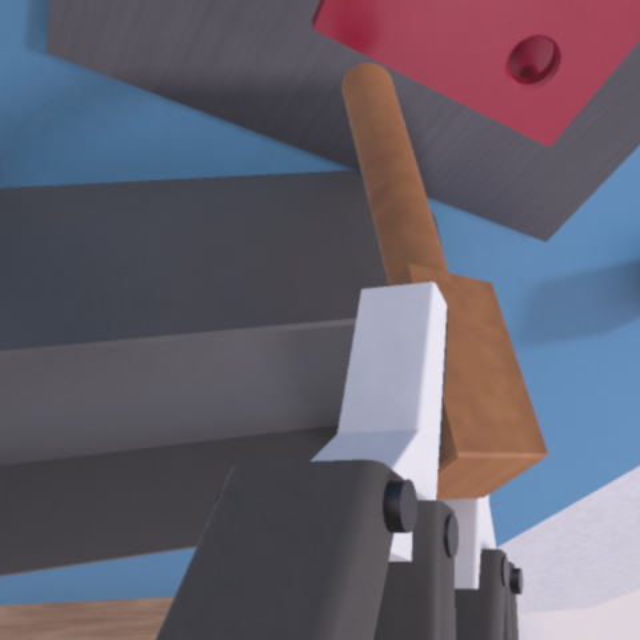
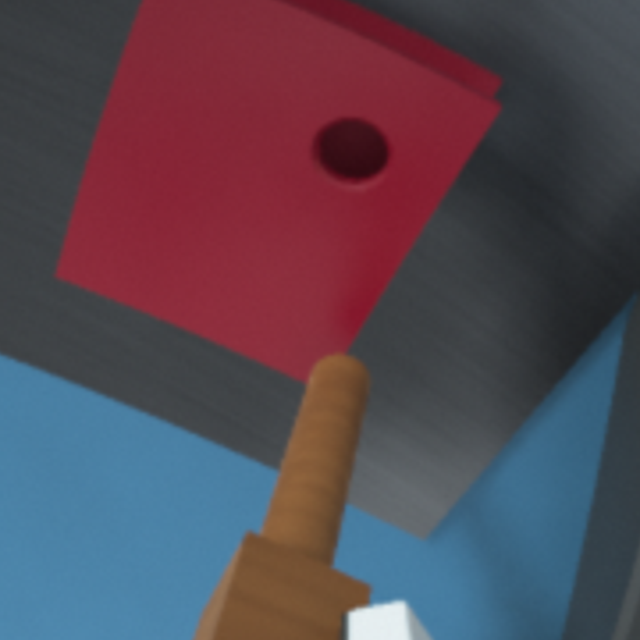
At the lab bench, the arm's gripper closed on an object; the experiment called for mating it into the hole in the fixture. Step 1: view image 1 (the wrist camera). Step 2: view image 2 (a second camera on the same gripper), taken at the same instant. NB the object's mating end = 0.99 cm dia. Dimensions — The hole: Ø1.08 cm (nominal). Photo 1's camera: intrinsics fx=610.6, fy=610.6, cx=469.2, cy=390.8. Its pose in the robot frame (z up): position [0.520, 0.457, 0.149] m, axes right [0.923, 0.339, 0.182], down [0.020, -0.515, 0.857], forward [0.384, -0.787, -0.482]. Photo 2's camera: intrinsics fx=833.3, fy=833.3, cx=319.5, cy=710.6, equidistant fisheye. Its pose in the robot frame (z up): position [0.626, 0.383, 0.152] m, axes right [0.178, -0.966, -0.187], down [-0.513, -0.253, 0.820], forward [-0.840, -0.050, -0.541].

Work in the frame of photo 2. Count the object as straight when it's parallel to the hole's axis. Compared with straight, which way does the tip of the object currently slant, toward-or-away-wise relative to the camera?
Away from the camera

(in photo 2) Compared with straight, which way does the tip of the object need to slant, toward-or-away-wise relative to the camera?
Toward the camera

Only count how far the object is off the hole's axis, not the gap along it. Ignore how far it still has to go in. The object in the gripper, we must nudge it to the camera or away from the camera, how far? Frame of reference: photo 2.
To the camera, 35 mm.

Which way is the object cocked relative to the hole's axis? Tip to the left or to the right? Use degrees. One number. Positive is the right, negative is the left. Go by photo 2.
-1

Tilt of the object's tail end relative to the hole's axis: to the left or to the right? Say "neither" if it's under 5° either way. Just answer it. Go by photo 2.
neither

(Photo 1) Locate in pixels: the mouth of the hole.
x=533, y=63

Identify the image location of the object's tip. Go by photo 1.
x=366, y=83

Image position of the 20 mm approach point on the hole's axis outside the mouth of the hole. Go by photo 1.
x=556, y=123

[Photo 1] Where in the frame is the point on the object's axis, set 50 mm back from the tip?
x=420, y=286

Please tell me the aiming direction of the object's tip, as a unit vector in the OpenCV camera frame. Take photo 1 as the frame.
[-0.25, -0.87, 0.43]

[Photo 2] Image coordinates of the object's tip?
x=341, y=377

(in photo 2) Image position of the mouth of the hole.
x=351, y=154

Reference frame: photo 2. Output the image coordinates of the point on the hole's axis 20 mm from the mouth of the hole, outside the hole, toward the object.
x=327, y=199

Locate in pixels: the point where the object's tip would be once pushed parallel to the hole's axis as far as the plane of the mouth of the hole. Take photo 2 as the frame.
x=350, y=350

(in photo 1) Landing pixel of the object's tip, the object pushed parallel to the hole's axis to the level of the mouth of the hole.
x=362, y=56

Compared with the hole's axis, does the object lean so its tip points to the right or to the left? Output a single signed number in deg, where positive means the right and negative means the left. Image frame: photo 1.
-3

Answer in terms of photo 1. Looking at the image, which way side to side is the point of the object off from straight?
Left
